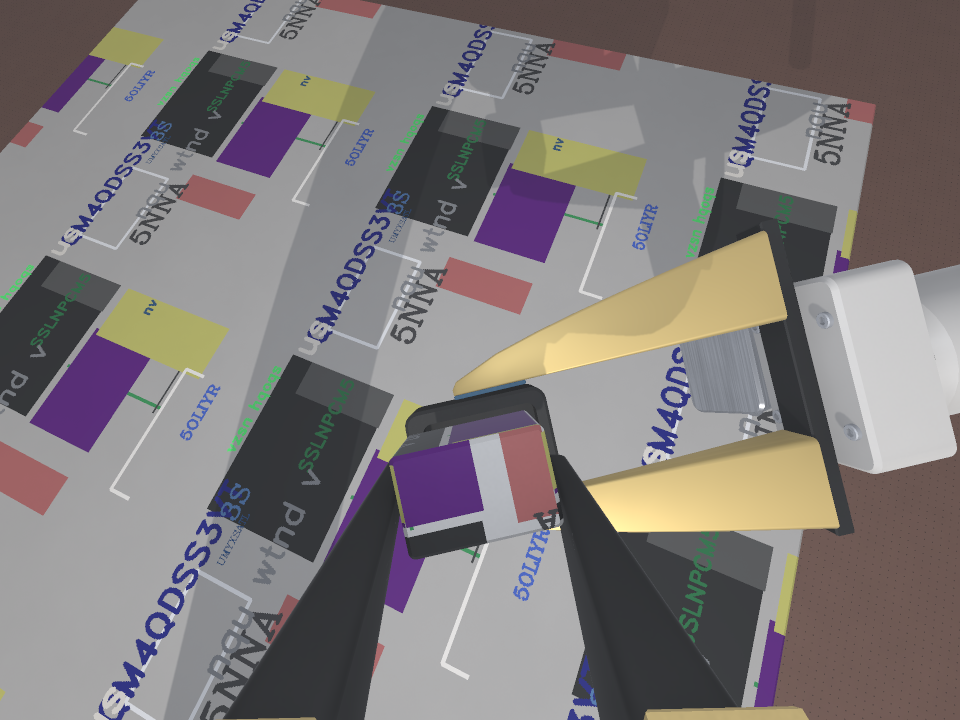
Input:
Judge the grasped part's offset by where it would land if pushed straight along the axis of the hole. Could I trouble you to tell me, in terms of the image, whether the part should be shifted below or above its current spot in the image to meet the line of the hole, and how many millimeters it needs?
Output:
Below, 1.7 mm
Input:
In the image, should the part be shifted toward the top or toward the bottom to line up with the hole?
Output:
Toward the bottom
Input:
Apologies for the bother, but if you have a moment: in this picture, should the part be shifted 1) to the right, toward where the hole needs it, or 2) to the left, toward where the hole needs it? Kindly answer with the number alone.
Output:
1
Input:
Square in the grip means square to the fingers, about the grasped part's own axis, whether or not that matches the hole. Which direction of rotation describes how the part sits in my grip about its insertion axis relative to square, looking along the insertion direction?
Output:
Counterclockwise
